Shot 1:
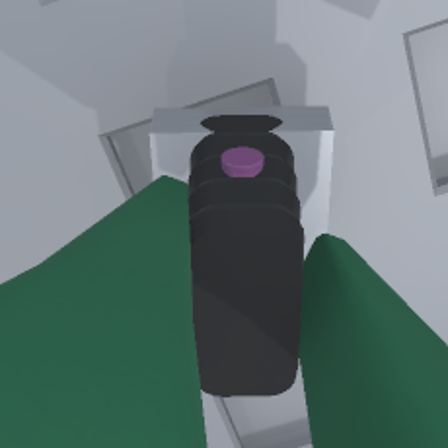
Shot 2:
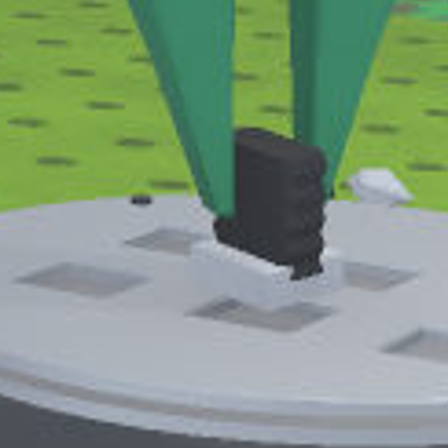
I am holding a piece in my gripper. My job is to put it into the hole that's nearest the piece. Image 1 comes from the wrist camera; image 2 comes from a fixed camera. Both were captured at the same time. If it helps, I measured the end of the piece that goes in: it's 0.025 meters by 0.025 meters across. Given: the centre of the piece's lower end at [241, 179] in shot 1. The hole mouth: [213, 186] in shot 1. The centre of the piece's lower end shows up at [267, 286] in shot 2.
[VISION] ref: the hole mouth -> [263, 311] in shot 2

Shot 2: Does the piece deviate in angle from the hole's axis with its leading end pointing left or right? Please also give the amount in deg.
0°
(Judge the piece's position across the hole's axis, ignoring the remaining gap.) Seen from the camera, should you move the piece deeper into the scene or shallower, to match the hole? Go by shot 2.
Shallower
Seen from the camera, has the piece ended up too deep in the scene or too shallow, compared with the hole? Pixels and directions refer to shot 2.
Too deep
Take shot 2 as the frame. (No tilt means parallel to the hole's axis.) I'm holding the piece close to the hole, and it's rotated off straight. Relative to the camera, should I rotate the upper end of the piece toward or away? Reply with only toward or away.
away
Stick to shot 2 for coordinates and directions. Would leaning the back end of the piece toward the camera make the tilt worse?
Yes
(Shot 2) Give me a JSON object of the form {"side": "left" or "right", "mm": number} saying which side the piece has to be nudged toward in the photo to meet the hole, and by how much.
{"side": "left", "mm": 0.8}
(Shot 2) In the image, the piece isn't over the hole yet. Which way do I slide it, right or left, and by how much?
Left, 0.8 mm
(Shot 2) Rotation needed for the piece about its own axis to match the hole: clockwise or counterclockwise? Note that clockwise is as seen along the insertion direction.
Counterclockwise
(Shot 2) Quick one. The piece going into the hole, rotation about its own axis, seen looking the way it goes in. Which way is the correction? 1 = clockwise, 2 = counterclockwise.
2
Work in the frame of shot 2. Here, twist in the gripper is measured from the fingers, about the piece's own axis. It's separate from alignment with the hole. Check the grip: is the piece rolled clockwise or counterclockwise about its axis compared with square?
Counterclockwise
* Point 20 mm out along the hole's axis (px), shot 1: [221, 247]
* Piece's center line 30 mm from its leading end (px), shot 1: [244, 297]
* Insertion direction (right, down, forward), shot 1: [-0.08, -0.54, 0.84]
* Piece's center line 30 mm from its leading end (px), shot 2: [270, 163]
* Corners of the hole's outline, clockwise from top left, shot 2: [185, 313], [240, 291], [338, 309], [286, 332]
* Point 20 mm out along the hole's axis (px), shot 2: [265, 227]
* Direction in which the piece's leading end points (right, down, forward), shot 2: [-0.10, 0.86, 0.50]
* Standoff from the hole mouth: 4.6 mm
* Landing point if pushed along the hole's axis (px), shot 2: [266, 305]
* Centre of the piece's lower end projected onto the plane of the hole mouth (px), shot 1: [239, 167]
